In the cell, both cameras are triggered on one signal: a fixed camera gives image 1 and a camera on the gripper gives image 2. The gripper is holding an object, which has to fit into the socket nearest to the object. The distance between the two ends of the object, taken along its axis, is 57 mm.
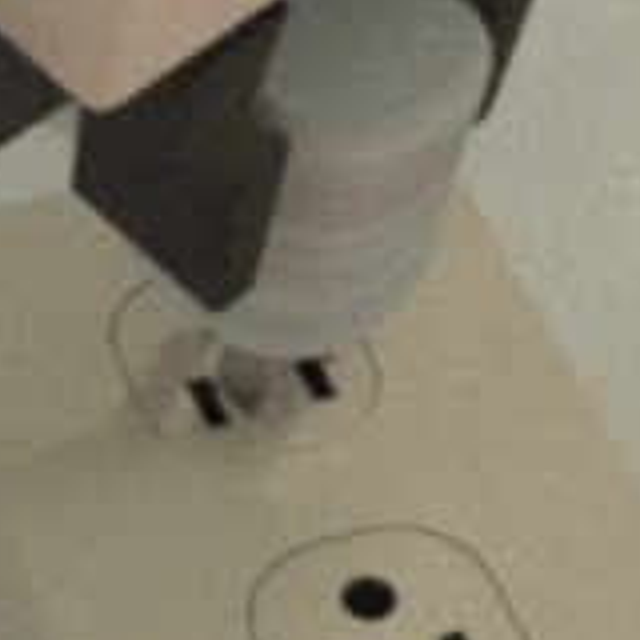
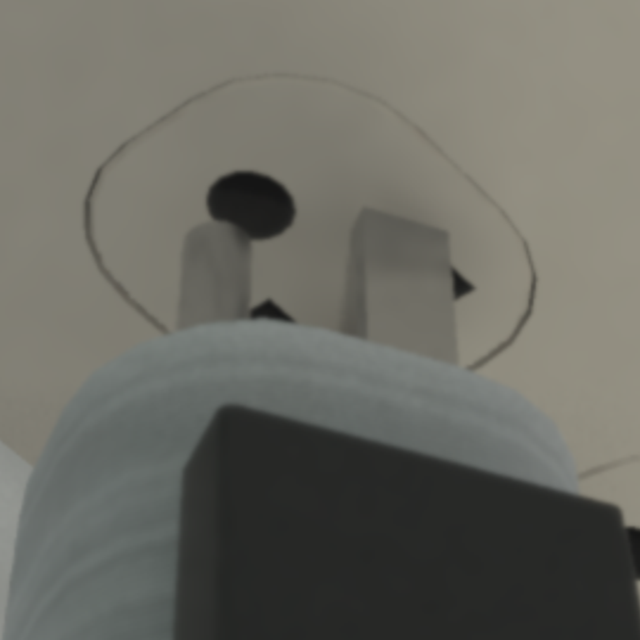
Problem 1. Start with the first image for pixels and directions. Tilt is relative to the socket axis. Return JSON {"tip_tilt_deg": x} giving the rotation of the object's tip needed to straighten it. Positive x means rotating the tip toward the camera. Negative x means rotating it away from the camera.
{"tip_tilt_deg": 5}
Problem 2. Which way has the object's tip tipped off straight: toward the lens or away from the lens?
Away from the lens, by 5°.
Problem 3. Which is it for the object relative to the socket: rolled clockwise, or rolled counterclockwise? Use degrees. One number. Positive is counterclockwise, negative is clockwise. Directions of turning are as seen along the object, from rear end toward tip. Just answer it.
25
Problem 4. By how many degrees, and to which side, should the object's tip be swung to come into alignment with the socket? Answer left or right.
7 degrees, right
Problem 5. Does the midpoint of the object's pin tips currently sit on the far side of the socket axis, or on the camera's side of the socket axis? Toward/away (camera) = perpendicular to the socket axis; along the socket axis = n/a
far side
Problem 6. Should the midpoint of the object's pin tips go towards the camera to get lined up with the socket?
yes
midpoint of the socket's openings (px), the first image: (244,356)
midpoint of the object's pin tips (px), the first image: (242,342)
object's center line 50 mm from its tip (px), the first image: (321,59)
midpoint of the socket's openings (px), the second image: (307,258)
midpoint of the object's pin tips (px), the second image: (296,263)
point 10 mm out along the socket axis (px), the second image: (286,359)
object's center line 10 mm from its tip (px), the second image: (296,373)
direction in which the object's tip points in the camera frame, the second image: [0.00, -0.63, 0.78]
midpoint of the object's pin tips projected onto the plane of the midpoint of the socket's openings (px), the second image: (299,250)
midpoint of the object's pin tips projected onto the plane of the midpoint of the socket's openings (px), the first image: (242,351)
